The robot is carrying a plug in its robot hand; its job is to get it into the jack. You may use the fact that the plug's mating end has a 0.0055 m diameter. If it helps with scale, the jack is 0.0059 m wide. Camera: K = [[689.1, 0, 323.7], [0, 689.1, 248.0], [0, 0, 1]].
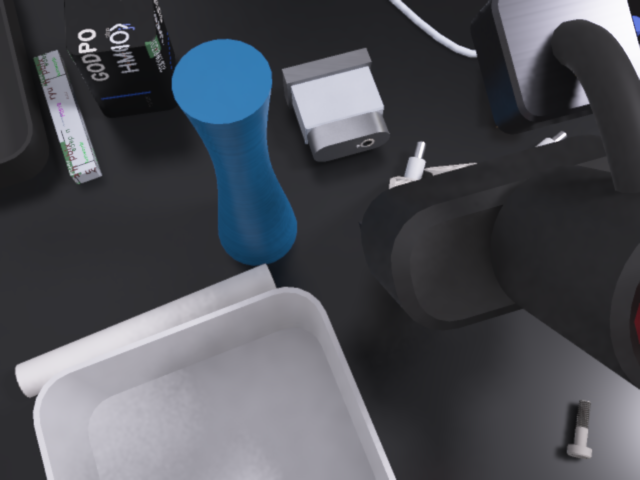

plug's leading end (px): (422, 142)
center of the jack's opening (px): (367, 143)
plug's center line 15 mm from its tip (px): (415, 166)
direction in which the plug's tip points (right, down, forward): [0.27, -0.95, 0.14]
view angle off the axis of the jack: 63.1 degrees
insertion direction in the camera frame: [-0.29, -0.89, 0.34]
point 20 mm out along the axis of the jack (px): (378, 172)
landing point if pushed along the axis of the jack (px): (417, 131)
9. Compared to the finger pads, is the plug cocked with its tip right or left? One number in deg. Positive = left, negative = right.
-32.0
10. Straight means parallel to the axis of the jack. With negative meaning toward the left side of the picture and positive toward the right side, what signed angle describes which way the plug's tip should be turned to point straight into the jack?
-34.5°
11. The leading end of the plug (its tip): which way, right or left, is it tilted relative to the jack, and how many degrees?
Right, 34.5°
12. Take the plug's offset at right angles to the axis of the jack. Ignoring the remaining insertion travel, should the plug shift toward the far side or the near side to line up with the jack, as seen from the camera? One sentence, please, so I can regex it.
It should shift toward the near side.
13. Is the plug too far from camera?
Yes
